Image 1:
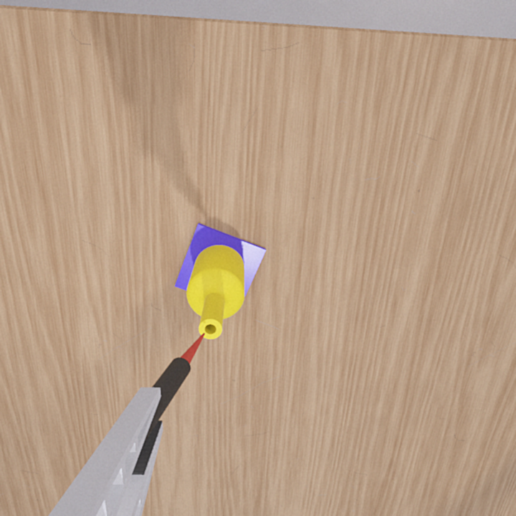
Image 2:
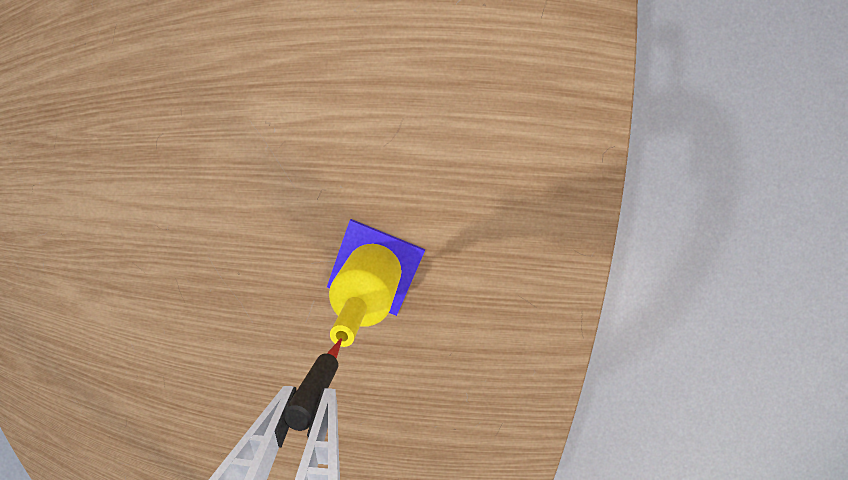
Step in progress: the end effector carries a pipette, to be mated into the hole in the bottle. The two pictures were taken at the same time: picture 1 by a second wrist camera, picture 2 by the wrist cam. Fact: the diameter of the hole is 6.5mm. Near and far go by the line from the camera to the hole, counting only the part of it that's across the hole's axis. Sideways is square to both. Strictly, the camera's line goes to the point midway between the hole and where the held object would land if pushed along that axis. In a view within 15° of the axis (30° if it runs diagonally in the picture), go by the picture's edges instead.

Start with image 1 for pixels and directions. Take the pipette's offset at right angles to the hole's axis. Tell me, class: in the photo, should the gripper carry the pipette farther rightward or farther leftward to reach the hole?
It should carry it farther rightward.
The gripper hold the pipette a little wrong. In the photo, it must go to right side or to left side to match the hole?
Right side
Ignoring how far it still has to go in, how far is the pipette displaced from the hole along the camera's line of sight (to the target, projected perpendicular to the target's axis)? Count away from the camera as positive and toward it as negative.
-1.2 mm
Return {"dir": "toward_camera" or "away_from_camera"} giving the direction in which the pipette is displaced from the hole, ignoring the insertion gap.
{"dir": "toward_camera"}
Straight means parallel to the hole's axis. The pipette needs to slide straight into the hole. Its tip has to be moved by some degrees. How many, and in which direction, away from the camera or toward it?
2 degrees, toward the camera.
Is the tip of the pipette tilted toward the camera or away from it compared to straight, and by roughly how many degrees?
Away from the camera, 2°
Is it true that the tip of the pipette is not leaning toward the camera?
Yes
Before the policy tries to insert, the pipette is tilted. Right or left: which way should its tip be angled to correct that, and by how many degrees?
Left, 14 degrees
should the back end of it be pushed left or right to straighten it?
right
